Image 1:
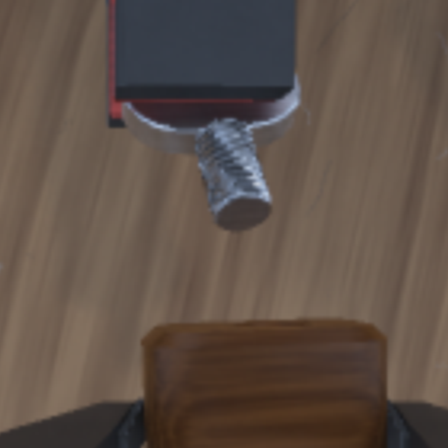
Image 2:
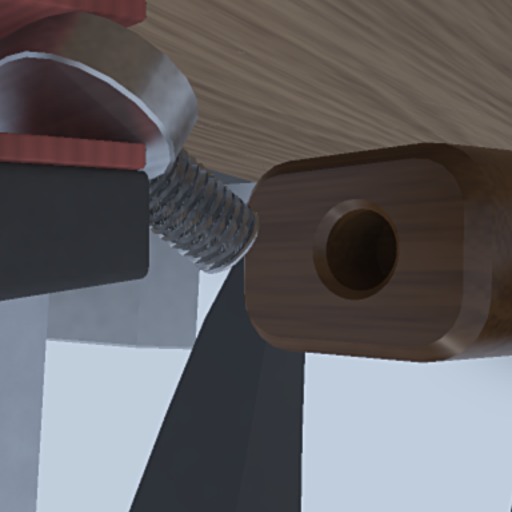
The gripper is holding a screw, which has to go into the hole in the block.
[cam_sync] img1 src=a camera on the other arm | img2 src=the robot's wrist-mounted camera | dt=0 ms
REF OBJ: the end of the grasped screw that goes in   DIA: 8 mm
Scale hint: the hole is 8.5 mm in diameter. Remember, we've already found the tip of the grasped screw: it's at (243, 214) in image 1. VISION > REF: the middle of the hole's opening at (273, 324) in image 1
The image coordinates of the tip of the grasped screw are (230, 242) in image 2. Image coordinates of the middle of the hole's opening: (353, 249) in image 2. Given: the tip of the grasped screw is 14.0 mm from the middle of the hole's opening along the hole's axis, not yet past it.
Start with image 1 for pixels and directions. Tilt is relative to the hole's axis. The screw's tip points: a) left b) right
b
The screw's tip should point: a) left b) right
a
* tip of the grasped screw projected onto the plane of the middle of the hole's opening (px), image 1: (245, 324)
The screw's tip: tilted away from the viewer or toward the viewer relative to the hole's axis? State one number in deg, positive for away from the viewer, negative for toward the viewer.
-33
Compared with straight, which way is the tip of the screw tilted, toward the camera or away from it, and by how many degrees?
Toward the camera, 33°
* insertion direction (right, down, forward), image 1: [0.02, 0.99, 0.17]
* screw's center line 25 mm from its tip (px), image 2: (43, 86)
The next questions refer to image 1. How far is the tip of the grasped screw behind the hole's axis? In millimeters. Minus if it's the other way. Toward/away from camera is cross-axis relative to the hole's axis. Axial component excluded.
0
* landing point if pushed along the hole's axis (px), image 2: (325, 244)
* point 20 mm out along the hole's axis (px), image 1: (270, 167)
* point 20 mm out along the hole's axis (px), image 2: (211, 247)
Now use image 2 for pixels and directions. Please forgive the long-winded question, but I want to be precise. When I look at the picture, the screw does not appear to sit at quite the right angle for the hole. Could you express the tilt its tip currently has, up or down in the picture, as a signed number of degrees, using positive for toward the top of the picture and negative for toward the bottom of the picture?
-34°
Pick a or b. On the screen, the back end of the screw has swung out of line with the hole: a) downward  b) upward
b
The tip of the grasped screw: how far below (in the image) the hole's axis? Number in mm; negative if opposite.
-1
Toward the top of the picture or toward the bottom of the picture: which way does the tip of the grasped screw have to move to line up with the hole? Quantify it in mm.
down, 1 mm
